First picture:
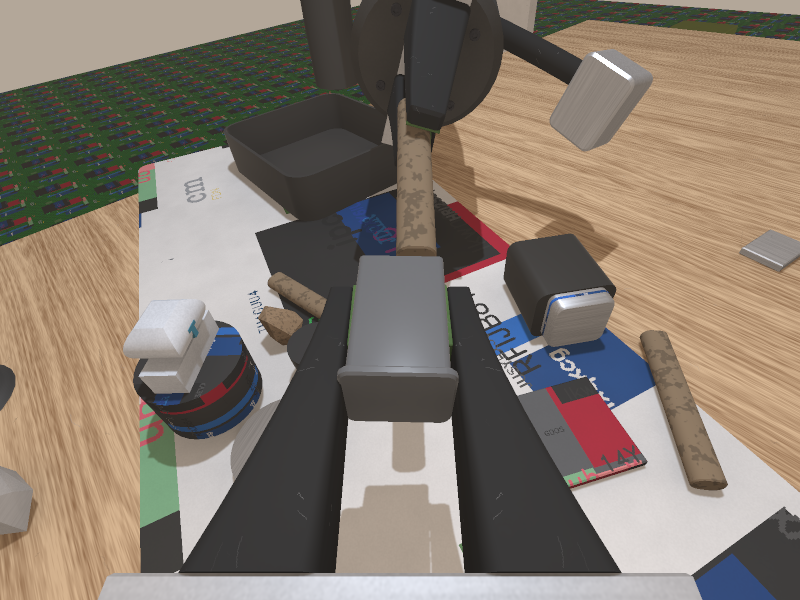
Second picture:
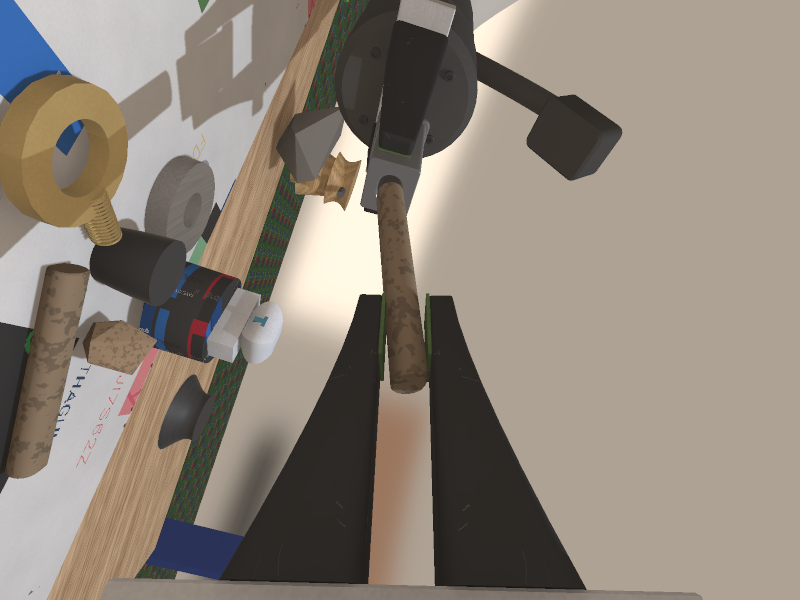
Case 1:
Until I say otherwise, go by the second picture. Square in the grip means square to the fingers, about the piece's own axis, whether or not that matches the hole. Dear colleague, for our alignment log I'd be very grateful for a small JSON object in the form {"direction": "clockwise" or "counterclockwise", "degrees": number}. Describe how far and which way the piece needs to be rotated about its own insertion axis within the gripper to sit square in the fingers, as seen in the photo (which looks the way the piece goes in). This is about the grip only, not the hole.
{"direction": "counterclockwise", "degrees": 12}
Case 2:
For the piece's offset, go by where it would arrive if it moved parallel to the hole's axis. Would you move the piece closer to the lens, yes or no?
No
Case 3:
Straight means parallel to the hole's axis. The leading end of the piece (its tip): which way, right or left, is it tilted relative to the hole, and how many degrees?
Left, 11°
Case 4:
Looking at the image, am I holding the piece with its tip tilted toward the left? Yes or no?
Yes
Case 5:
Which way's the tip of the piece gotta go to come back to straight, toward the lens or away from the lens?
Away
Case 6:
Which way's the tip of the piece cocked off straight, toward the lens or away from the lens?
Toward
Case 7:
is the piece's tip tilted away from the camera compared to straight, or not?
no
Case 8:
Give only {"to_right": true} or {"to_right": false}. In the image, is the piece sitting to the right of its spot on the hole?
{"to_right": true}
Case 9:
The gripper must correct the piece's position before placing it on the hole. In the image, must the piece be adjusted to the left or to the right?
To the left
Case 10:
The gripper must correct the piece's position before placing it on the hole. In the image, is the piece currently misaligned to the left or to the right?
To the right
